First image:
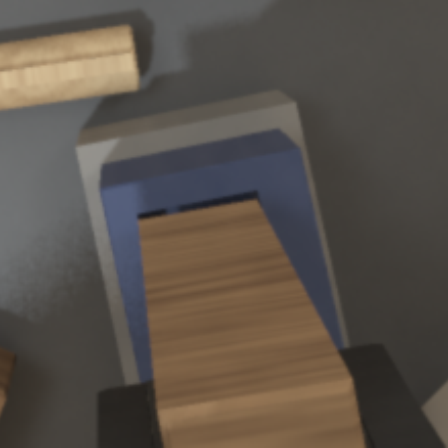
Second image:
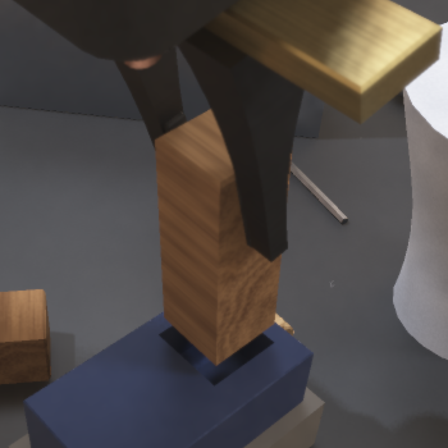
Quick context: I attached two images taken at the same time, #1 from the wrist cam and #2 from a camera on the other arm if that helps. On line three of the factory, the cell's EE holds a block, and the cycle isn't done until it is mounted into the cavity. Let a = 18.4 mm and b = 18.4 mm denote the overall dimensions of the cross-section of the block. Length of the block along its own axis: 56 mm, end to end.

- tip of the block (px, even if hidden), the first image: [207, 266]
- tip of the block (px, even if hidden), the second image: [218, 322]
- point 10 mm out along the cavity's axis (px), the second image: [218, 311]
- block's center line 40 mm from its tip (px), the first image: [247, 404]
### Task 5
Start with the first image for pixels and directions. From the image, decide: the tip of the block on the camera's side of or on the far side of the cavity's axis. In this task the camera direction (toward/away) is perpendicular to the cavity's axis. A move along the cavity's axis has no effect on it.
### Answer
camera's side
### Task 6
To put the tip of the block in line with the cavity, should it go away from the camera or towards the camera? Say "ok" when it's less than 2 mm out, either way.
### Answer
ok
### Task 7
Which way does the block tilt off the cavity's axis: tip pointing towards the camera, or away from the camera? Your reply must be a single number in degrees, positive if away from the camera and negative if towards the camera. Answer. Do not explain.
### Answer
-4
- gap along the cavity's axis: 4.6 mm
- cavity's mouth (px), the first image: [210, 263]
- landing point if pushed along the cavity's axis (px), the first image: [205, 257]
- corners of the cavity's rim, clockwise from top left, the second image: [158, 334], [217, 295], [274, 342], [214, 386]
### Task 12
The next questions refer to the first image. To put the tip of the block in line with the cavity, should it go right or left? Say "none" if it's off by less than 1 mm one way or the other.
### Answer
none
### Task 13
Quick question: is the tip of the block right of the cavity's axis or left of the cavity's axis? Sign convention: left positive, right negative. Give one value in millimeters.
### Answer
0.5
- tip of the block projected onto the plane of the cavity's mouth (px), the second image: [217, 335]
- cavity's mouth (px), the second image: [216, 338]
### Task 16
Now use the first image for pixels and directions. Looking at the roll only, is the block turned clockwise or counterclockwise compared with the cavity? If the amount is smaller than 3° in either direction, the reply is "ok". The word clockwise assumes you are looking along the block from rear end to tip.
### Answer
ok
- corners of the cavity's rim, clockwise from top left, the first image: [136, 214], [257, 189], [284, 312], [162, 335]
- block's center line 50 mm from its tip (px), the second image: [222, 162]
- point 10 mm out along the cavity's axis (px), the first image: [216, 284]
